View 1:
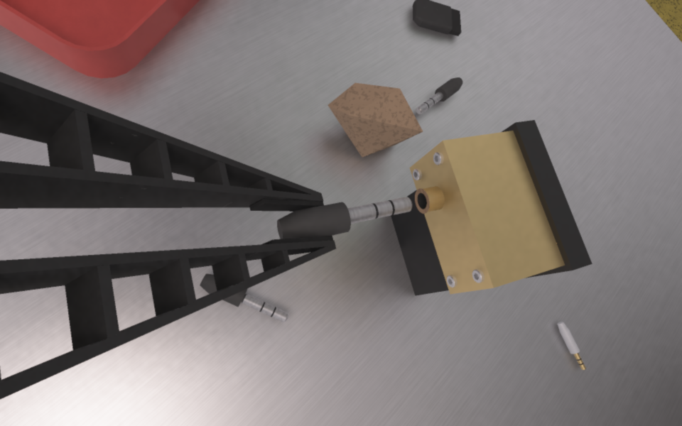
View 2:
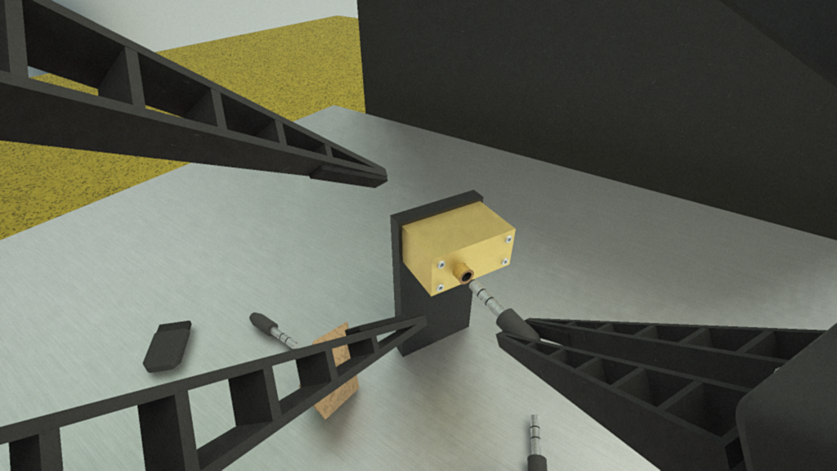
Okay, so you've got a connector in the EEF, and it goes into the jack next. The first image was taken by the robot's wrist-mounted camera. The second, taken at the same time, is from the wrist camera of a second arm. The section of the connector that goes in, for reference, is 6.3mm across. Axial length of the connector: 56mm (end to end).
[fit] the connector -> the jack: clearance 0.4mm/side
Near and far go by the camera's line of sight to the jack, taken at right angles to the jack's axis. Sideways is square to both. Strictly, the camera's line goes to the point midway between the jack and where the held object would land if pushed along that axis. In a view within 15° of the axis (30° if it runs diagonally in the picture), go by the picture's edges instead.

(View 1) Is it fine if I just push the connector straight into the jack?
Yes. It's lined up and straight, so guide it straight in.
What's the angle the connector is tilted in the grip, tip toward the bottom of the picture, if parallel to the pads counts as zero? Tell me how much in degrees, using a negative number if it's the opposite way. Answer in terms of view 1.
0
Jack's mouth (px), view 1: [422, 201]
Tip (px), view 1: [409, 203]
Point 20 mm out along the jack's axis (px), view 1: [380, 209]
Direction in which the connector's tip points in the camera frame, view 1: [0.92, -0.18, 0.35]
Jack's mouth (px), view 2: [466, 276]
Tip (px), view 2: [472, 283]
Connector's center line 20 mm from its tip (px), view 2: [493, 305]
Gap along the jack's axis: 6.1 mm
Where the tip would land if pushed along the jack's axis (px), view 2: [466, 277]
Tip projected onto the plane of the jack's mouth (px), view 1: [421, 201]
